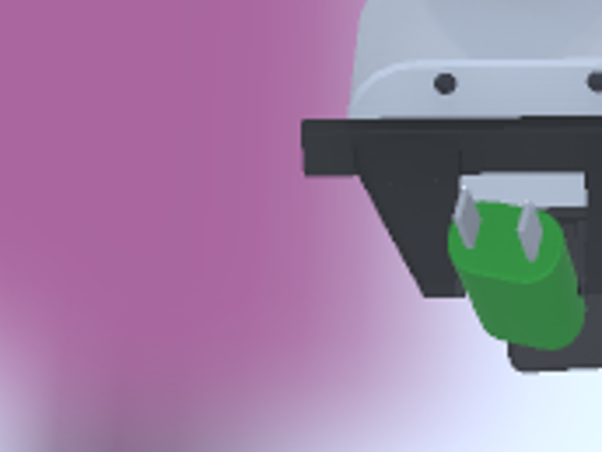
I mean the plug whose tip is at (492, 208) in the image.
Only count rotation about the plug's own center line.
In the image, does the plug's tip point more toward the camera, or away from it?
toward
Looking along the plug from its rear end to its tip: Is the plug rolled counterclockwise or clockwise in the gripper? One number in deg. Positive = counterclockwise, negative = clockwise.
15
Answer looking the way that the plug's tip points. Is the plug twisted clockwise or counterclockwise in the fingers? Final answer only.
counterclockwise
